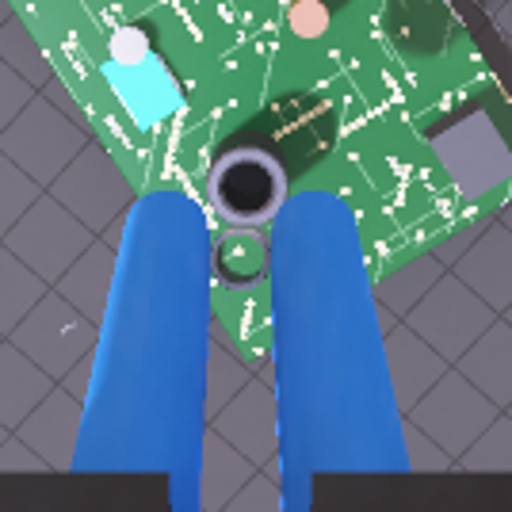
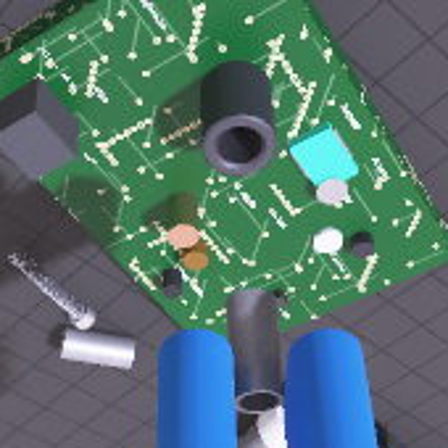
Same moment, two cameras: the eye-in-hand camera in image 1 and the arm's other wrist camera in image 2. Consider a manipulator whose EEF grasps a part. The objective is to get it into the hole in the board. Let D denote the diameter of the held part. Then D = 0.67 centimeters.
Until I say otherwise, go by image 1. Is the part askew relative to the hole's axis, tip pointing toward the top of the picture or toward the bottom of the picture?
down

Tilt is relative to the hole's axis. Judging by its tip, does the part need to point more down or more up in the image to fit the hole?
up

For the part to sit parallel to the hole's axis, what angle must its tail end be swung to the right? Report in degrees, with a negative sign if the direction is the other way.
1.6

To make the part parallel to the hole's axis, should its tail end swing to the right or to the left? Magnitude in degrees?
right, 1.6 deg
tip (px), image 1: (245, 251)
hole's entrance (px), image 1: (247, 188)
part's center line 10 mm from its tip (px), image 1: (241, 256)
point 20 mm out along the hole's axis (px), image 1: (245, 222)
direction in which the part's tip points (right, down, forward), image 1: [0.04, 0.09, 1.00]
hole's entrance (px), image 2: (239, 148)
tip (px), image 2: (250, 302)
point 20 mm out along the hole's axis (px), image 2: (246, 241)
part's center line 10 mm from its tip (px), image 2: (256, 370)
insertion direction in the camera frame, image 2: [-0.01, -0.80, 0.60]
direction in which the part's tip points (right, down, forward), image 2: [-0.04, -0.90, 0.43]
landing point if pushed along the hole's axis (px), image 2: (239, 144)
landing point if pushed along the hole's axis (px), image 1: (247, 192)

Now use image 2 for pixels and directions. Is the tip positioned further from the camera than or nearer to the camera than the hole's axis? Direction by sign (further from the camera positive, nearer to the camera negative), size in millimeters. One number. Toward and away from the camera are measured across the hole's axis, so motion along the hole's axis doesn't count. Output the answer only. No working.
-0.6
